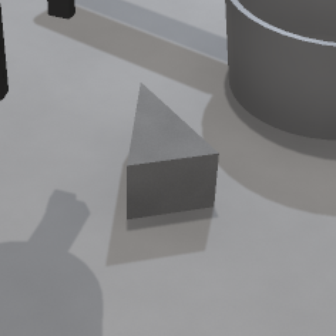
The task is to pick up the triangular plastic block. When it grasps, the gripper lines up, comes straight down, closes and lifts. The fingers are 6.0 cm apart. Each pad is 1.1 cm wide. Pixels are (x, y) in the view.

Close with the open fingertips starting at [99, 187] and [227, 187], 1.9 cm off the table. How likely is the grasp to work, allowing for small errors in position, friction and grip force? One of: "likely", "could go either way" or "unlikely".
could go either way
